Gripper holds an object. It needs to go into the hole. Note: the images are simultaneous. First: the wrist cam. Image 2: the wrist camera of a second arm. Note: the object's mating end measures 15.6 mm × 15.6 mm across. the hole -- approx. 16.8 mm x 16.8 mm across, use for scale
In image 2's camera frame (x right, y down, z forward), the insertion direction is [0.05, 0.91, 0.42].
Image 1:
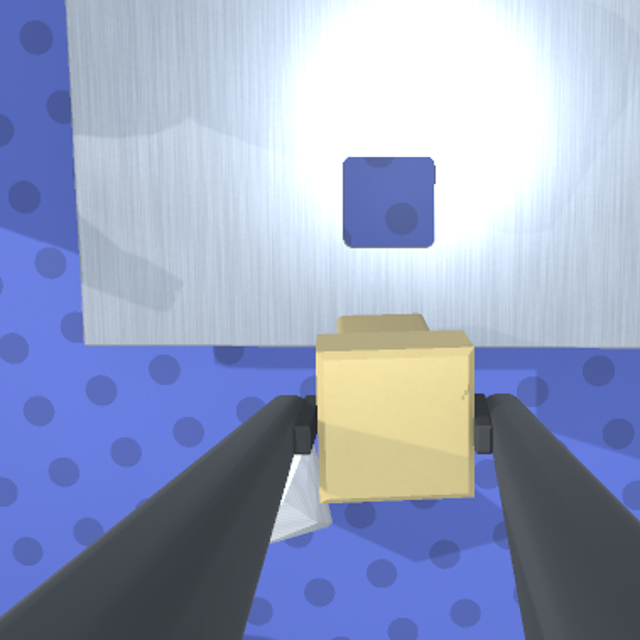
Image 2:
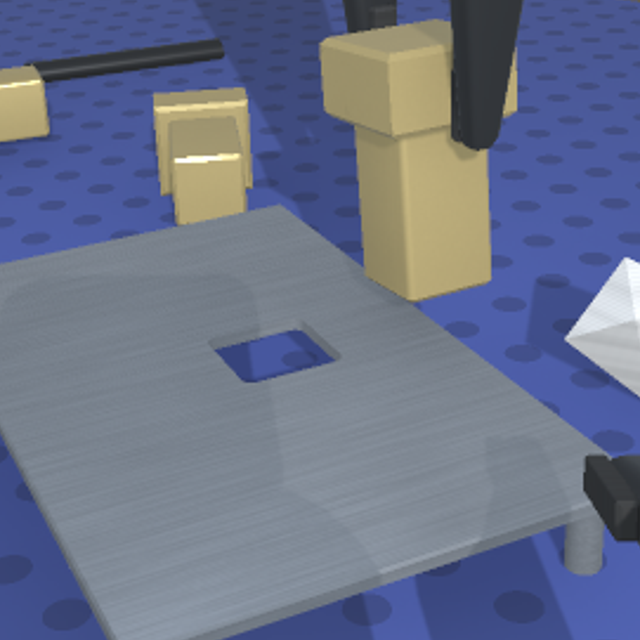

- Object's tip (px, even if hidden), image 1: (380, 355)
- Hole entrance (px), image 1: (388, 202)
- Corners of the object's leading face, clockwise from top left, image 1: (341, 319), (419, 317), (419, 391), (343, 394)
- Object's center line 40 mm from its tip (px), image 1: (397, 428)
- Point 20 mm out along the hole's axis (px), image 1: (385, 213)
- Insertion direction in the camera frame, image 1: [0.02, -0.16, 0.99]
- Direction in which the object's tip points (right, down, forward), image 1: [-0.07, -0.16, 0.99]
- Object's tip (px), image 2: (427, 281)
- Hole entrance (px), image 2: (273, 349)
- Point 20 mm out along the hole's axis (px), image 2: (267, 232)
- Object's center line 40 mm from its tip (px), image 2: (414, 36)
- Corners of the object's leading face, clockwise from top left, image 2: (369, 279), (441, 261), (487, 283), (412, 303)
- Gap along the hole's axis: 5.9 mm
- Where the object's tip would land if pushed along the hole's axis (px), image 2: (427, 314)
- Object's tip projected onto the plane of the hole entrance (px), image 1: (382, 347)
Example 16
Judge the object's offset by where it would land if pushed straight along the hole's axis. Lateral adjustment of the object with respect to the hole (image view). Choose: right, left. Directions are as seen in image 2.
Left
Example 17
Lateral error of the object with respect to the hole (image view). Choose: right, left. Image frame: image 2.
Right
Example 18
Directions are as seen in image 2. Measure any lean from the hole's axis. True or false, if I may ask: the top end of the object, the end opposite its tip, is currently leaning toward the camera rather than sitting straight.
False
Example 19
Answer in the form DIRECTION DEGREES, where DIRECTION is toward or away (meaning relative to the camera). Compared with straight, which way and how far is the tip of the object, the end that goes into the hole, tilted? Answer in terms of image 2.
toward 5
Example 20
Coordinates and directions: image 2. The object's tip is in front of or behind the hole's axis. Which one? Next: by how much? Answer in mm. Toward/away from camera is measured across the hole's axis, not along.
Behind, 11.1 mm
